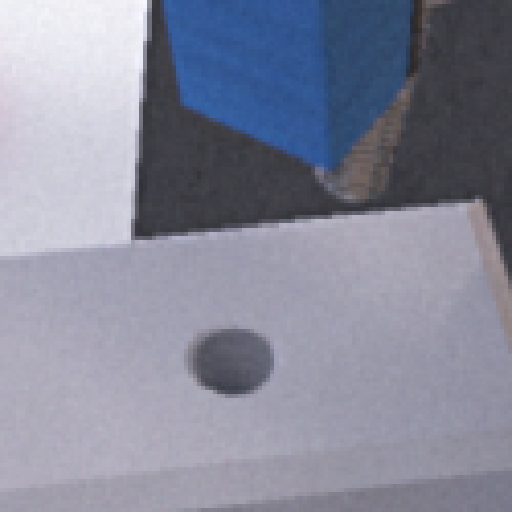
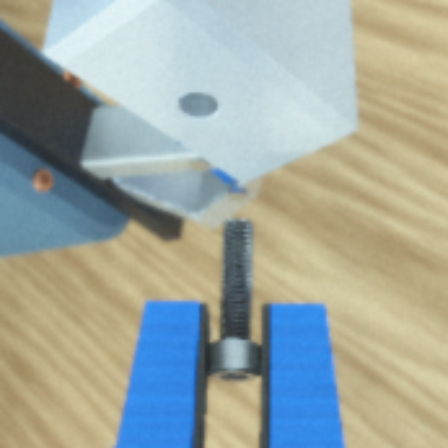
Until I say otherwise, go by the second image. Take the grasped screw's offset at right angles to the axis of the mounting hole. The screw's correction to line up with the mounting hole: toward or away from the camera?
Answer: Toward

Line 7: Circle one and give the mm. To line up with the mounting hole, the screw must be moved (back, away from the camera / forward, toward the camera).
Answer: Forward, toward the camera, 6 mm

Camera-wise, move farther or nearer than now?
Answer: Nearer

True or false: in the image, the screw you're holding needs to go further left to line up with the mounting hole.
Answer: True

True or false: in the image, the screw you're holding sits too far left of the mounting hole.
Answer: False

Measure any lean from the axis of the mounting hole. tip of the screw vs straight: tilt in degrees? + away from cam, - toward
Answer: -8°

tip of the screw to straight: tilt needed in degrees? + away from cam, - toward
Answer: +8°

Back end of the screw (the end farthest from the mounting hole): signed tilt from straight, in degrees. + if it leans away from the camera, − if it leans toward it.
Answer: 8°
